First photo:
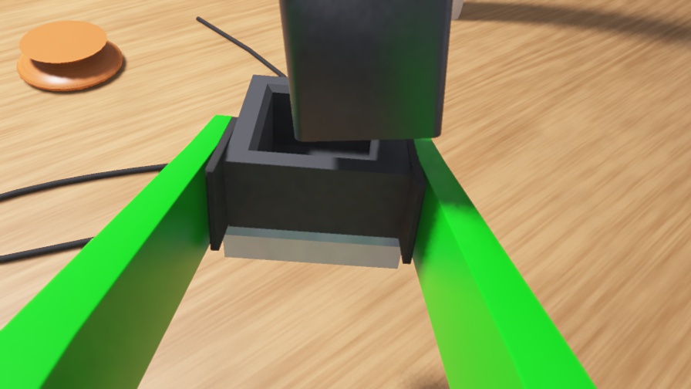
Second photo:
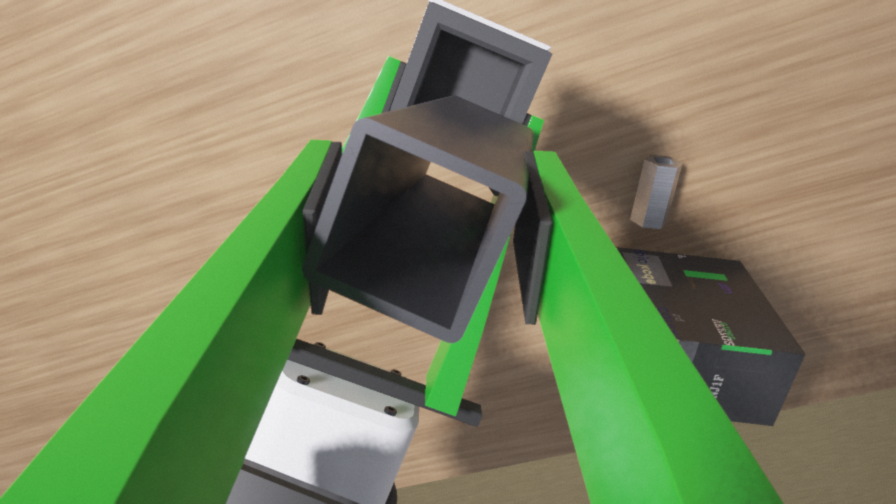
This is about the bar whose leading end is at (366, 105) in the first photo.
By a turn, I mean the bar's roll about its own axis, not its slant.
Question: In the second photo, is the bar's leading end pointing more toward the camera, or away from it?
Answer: Away

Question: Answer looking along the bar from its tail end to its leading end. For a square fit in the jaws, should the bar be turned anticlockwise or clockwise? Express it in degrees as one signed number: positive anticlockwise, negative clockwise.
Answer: +20
